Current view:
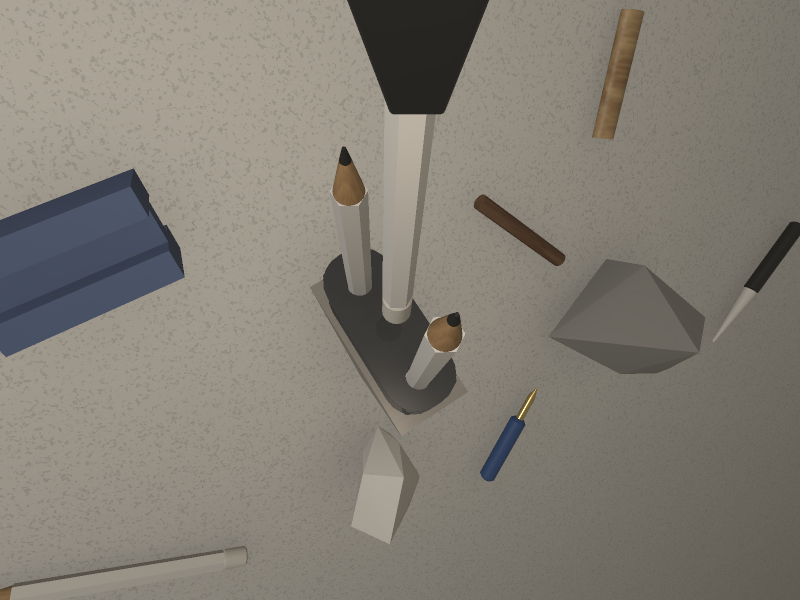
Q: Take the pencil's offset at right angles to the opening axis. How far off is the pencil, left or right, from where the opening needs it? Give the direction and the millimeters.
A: 2.2 mm right
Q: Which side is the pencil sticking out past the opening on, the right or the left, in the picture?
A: right
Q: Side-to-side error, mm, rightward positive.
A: 2.2 mm
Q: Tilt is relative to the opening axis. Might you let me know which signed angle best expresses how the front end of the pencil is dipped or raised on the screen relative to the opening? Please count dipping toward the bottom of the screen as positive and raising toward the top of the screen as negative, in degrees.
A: +11°
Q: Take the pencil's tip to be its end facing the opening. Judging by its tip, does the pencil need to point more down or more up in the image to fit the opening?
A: up
